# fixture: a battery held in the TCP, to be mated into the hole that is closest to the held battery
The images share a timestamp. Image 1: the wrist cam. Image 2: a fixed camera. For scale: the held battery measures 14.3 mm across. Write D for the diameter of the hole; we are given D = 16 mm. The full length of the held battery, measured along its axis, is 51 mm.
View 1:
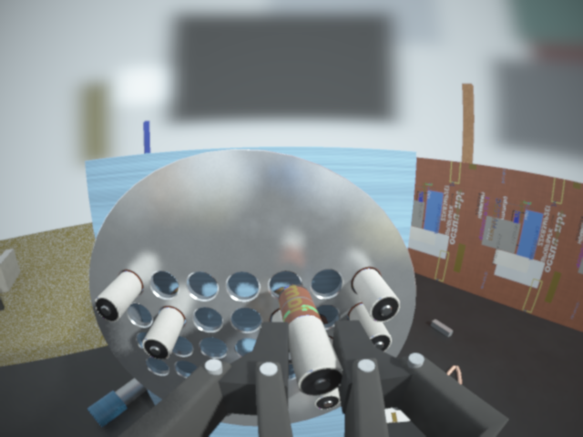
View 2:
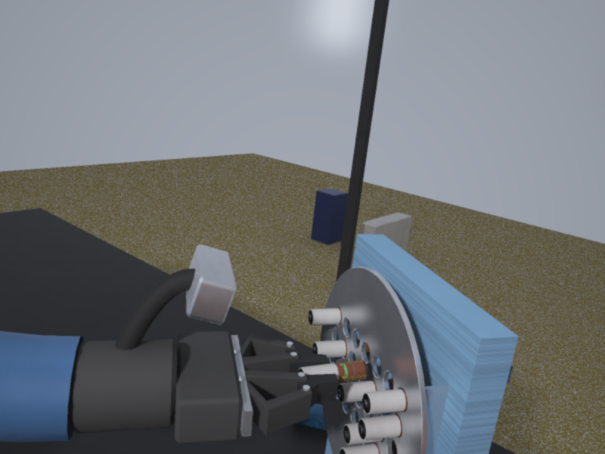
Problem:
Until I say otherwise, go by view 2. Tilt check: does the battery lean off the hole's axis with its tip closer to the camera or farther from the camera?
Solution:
farther
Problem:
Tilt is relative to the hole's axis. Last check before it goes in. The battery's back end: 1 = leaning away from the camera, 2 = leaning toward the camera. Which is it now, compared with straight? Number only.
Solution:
2
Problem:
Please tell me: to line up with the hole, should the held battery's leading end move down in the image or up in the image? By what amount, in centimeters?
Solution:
up, 0.1 cm
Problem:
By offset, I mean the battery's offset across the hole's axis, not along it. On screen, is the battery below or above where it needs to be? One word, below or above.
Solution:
below
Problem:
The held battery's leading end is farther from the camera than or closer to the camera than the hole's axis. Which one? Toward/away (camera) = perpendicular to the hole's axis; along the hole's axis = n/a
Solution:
closer
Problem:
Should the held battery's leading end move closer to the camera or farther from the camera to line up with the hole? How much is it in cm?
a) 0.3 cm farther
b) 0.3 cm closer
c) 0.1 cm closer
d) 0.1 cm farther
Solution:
a
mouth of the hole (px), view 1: (285, 286)
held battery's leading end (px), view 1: (294, 297)
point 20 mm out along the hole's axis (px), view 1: (287, 309)
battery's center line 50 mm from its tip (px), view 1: (321, 382)
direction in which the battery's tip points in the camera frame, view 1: [-0.16, -0.26, 0.95]
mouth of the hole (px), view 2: (376, 366)
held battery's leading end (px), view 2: (363, 369)
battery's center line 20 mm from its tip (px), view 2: (339, 372)
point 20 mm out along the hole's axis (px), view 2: (351, 368)
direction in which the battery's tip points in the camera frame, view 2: [0.93, -0.01, 0.38]
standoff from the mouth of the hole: 1.2 cm
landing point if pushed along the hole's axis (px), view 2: (378, 368)
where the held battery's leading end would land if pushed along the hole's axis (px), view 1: (291, 284)
